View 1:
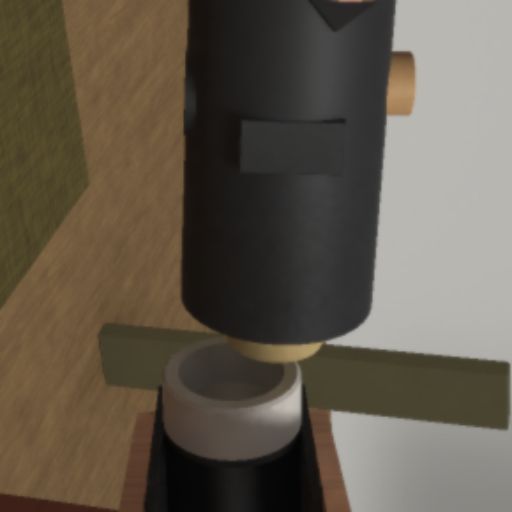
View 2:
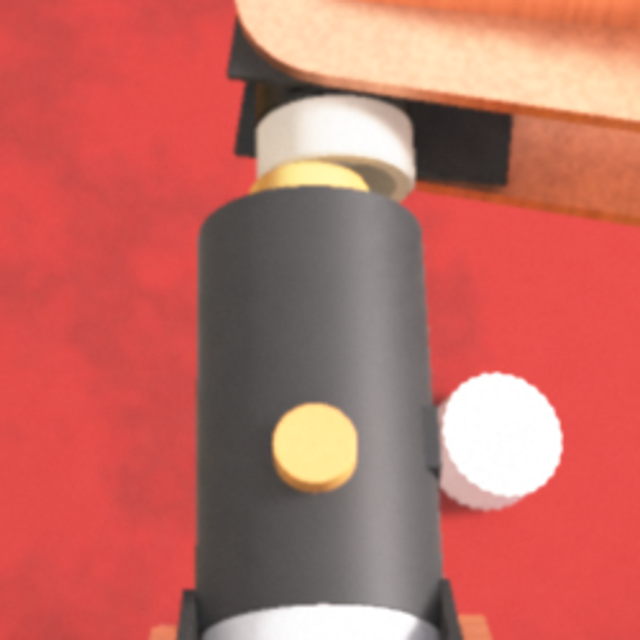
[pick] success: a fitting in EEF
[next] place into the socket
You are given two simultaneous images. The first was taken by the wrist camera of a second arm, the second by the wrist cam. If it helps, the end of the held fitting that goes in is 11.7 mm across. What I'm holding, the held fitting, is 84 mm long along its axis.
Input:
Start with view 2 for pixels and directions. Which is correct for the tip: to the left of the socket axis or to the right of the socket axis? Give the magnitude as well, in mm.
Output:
3 mm left

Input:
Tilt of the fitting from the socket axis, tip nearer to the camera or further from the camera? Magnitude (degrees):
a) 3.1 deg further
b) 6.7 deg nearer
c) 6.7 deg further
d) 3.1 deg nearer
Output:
a

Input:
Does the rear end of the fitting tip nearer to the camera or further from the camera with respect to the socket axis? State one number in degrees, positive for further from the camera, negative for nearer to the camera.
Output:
-3.1

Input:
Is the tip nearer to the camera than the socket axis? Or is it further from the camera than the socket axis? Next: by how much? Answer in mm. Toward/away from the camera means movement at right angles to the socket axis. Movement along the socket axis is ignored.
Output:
5 mm nearer

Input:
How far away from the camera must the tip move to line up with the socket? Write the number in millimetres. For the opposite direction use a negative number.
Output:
5

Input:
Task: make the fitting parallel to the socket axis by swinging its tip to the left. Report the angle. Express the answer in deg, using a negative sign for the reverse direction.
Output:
0.5

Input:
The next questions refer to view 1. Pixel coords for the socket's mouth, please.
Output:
(231,370)

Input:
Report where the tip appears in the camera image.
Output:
(273,337)

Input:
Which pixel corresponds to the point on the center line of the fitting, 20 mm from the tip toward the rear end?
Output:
(282,179)

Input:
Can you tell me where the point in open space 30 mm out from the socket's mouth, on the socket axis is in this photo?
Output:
(226,127)

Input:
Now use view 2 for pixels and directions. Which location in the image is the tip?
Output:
(308,190)

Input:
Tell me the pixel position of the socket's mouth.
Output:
(336,188)

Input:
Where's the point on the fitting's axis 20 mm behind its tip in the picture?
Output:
(313,377)

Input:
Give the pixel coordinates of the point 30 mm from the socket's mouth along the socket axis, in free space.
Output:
(349,473)

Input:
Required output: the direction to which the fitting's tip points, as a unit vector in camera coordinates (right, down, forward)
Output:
[0.00, -0.86, 0.51]

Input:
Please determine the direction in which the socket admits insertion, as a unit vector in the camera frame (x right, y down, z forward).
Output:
[-0.01, -0.89, 0.46]

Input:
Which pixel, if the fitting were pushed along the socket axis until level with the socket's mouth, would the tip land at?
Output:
(307,167)

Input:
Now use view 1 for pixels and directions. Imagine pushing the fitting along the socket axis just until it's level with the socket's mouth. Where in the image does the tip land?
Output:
(273,356)

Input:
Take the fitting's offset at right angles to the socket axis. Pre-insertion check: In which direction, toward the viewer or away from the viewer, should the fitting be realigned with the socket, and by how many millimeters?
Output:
Toward the viewer, 3 mm

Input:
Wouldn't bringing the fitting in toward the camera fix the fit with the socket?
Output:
Yes

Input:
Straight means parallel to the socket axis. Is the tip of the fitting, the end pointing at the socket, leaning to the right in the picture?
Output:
No
